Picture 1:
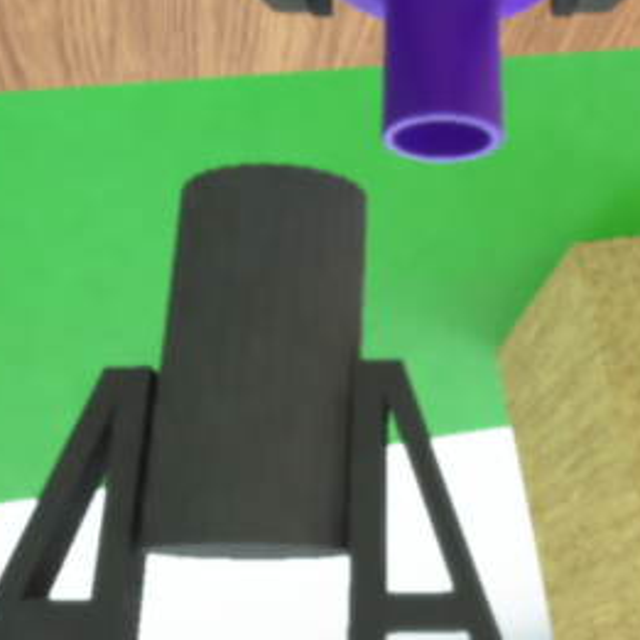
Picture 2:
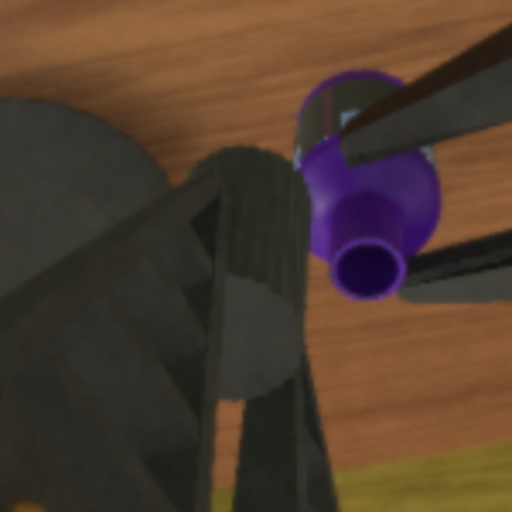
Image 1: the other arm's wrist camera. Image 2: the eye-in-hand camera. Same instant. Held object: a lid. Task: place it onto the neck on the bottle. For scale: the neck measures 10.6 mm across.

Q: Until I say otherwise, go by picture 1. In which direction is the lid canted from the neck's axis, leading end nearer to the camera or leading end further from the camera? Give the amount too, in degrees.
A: 0°
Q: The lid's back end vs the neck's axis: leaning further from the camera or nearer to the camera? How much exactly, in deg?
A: 0°
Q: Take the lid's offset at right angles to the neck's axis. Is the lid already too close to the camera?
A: No
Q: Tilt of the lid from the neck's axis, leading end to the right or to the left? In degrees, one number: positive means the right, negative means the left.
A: 0
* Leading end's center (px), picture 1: [274, 196]
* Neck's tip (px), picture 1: [442, 139]
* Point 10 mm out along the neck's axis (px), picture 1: [442, 254]
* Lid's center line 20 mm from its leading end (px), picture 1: [257, 421]
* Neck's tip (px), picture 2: [367, 270]
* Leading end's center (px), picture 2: [246, 203]
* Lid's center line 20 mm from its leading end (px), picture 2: [232, 288]
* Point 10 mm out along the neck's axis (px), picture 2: [368, 312]
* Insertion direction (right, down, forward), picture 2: [0.03, -0.46, 0.89]
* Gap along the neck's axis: 1 mm
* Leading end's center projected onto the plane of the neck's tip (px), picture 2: [247, 199]
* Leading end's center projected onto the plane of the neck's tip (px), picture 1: [275, 186]
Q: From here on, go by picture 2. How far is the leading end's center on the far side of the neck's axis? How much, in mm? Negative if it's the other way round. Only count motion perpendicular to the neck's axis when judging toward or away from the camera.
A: -10
